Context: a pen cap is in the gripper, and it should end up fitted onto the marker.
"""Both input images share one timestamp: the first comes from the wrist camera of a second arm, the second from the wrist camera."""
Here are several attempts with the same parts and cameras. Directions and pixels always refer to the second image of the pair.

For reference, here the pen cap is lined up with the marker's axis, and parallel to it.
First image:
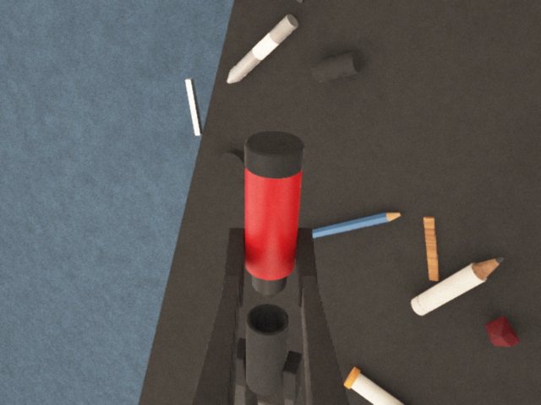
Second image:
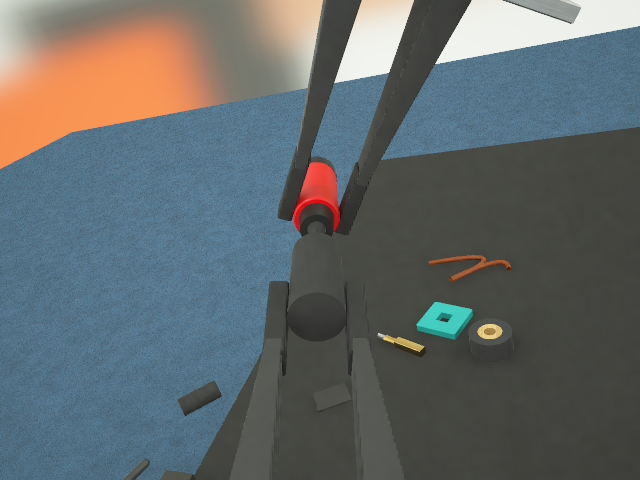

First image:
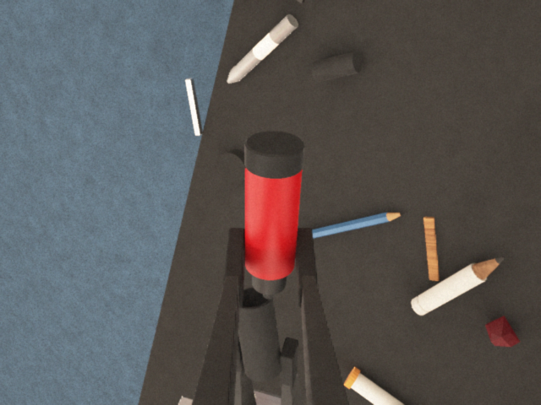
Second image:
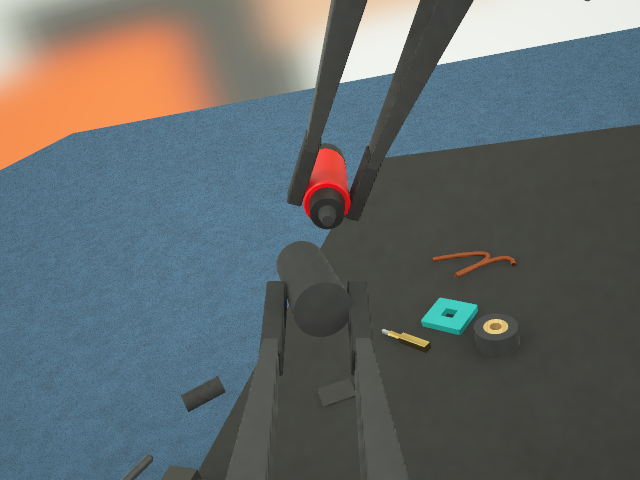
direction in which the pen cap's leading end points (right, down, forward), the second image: [-0.21, -0.31, 0.93]

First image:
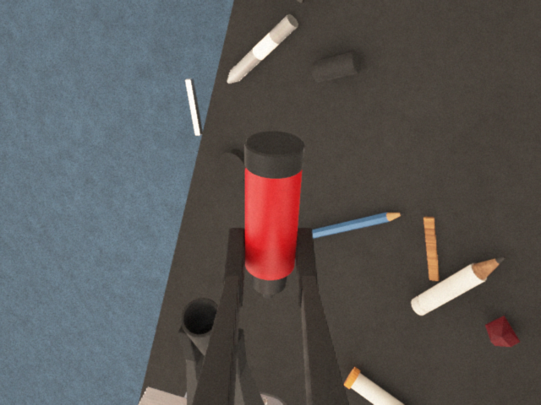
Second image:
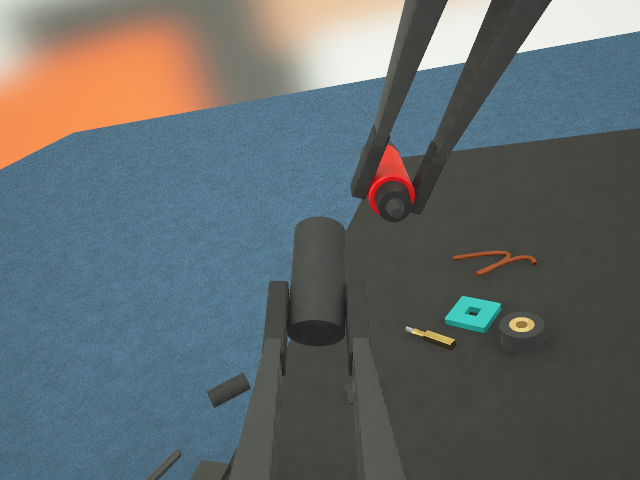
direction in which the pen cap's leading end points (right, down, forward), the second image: [0.03, -0.81, 0.59]
